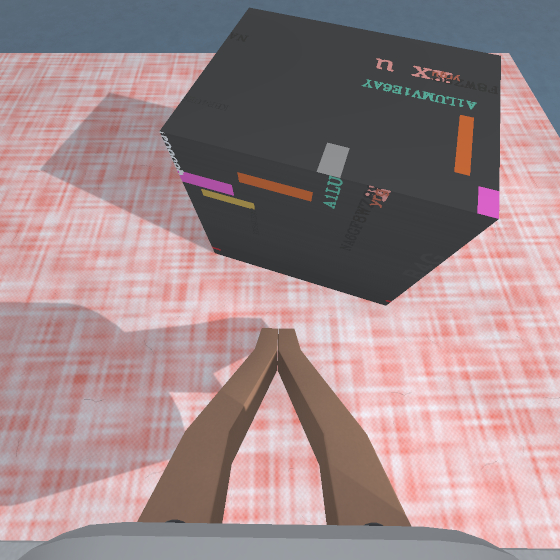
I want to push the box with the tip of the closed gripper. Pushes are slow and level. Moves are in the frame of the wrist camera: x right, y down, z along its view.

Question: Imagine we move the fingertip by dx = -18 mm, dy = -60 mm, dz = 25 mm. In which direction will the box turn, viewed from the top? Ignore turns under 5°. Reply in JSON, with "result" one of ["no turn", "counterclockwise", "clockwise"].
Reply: {"result": "clockwise"}

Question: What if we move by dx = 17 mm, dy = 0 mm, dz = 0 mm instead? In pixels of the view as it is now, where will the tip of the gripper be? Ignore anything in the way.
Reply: (310, 338)

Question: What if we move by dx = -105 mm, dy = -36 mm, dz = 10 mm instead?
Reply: (87, 269)

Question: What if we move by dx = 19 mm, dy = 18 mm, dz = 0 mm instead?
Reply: (314, 373)
